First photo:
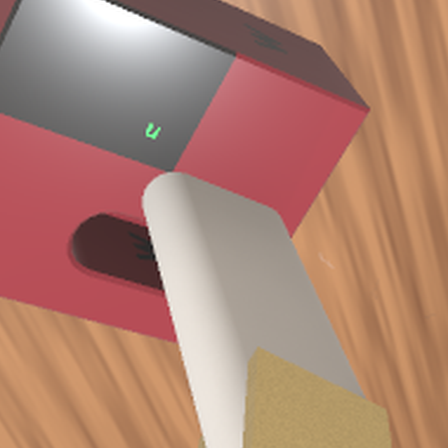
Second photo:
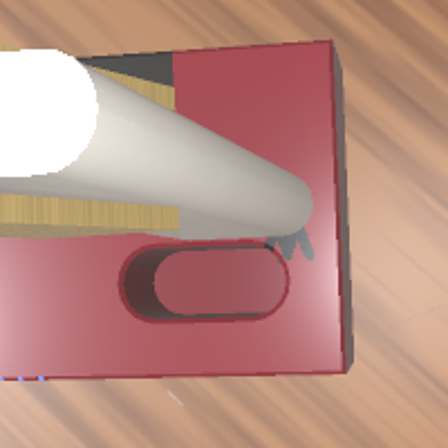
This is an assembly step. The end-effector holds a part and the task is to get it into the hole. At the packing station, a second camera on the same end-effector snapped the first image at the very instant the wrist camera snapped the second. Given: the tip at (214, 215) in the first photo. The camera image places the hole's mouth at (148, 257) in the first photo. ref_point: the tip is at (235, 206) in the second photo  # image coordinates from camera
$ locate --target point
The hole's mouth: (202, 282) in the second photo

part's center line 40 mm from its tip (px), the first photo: (252, 319)
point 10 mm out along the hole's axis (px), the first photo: (158, 284)
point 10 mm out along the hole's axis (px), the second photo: (193, 282)
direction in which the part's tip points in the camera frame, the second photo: [0.27, 0.06, 0.96]
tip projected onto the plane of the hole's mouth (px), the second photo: (236, 207)
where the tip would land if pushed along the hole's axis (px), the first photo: (212, 211)

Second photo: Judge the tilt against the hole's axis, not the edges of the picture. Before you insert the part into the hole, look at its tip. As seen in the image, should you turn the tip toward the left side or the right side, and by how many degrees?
The left side, 5.8 degrees

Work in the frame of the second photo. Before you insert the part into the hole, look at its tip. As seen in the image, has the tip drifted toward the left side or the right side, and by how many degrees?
The right side, 5.8 degrees

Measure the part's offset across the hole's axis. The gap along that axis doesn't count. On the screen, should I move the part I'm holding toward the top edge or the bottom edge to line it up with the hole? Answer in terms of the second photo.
bottom

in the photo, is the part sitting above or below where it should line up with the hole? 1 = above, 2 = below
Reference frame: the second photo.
1

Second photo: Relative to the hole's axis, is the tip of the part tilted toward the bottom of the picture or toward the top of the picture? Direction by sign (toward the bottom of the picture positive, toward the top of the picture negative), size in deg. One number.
1.1

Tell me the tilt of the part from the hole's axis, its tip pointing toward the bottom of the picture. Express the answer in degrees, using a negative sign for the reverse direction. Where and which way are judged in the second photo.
1.1

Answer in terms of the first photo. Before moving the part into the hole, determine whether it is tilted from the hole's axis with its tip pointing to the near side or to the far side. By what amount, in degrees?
far side, 5.1 degrees

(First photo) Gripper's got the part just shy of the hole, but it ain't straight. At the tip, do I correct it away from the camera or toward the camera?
Toward
